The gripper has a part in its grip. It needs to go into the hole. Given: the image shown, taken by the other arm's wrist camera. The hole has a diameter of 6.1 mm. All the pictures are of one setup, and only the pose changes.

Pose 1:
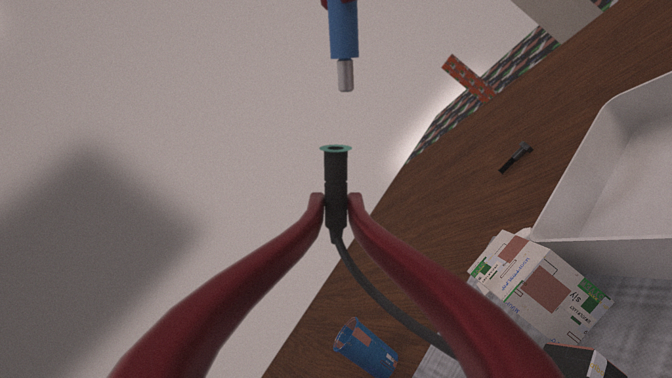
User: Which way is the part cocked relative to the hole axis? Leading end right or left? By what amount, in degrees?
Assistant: 3° right
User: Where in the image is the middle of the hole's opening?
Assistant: (335, 148)
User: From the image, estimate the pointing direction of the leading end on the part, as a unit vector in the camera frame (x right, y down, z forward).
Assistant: [0.06, 0.93, 0.36]

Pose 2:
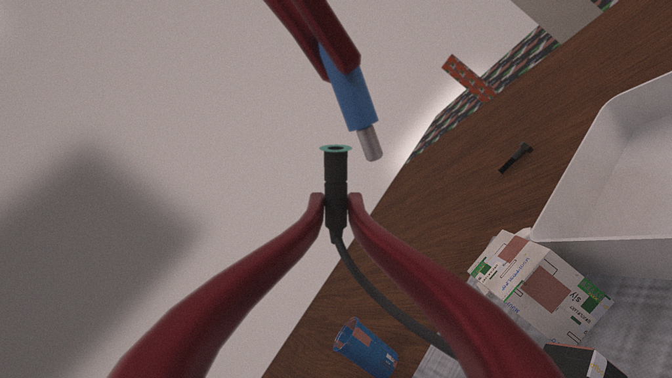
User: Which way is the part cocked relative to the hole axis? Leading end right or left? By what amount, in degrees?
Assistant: 21° right
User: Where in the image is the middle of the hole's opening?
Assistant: (335, 148)
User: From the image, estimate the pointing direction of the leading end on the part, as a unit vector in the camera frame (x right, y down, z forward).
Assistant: [0.36, 0.90, 0.24]

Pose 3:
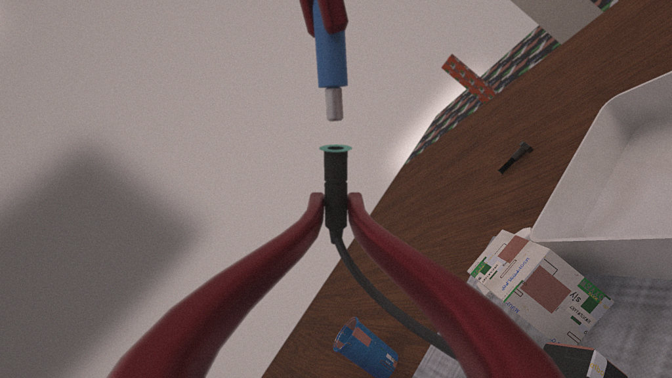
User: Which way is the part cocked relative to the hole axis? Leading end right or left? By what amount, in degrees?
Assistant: 3° right
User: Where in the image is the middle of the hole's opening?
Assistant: (335, 148)
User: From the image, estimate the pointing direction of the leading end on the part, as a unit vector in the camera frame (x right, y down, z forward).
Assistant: [0.06, 0.98, 0.20]

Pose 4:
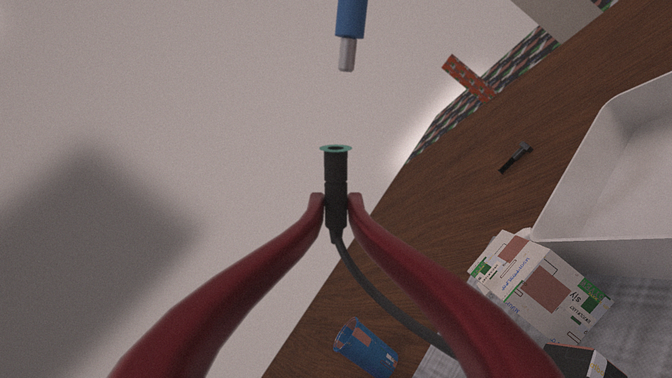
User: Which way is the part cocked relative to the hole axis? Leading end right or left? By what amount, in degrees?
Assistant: 6° left
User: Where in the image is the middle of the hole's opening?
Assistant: (335, 148)
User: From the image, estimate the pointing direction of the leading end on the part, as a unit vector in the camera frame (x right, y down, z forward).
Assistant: [-0.10, 0.96, 0.28]

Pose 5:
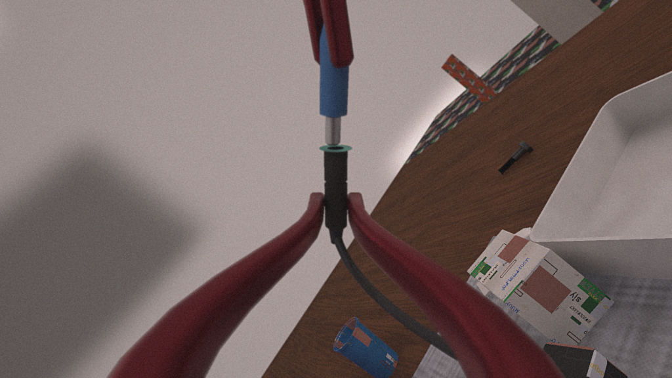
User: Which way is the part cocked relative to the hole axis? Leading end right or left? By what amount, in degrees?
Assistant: 2° left
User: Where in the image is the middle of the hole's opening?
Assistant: (335, 148)
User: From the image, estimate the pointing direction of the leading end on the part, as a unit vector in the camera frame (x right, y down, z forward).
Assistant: [-0.03, 0.91, 0.42]

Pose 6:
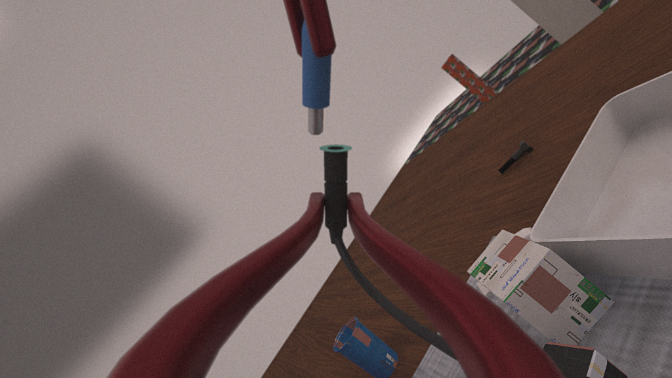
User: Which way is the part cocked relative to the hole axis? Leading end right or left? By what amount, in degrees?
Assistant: 3° left
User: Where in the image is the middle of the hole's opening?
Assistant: (335, 148)
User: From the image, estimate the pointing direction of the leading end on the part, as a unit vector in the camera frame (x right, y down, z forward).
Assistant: [-0.05, 0.84, 0.54]

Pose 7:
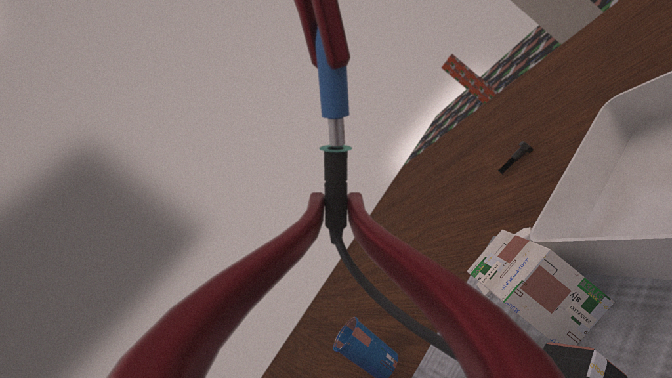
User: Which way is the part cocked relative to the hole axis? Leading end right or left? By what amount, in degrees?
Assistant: 4° right
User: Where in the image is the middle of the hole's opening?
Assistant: (335, 148)
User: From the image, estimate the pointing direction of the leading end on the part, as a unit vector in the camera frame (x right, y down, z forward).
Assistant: [0.07, 0.92, 0.38]

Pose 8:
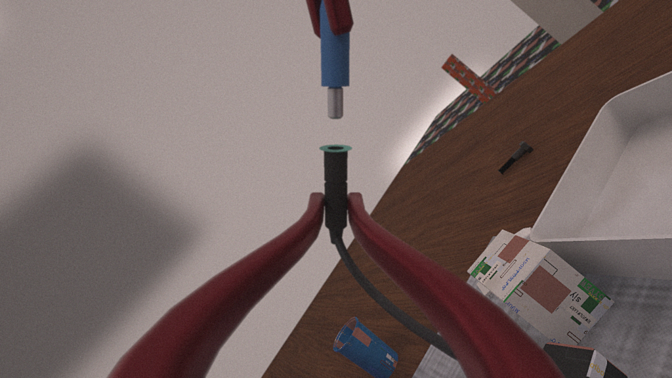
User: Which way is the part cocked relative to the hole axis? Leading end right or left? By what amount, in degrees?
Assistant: 0°
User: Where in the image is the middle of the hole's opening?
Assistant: (335, 148)
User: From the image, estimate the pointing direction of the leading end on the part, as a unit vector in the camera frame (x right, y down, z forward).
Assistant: [0.01, 0.94, 0.33]
